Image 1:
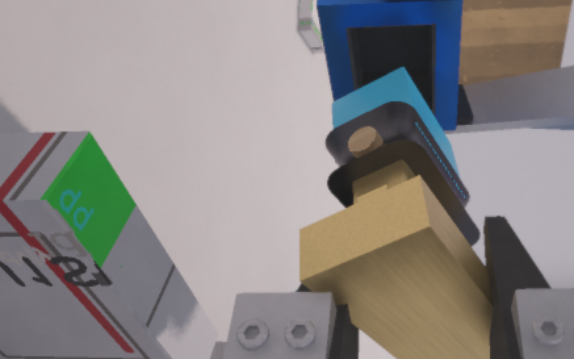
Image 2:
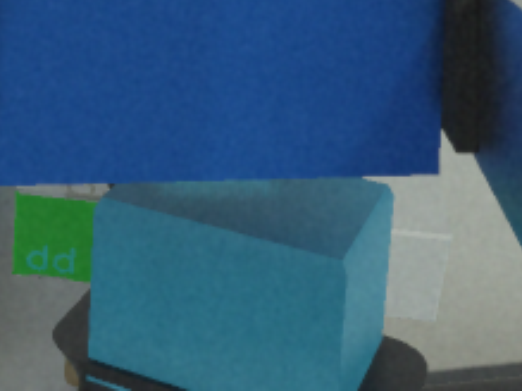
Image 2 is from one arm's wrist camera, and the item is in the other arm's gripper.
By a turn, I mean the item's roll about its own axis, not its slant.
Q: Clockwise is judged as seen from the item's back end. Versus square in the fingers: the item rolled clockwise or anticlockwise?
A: anticlockwise
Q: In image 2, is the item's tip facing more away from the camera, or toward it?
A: toward
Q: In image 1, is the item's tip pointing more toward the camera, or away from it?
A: away
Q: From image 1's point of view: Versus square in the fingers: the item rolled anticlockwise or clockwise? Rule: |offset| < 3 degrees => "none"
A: anticlockwise
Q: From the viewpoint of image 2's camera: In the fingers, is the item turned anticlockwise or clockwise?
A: clockwise
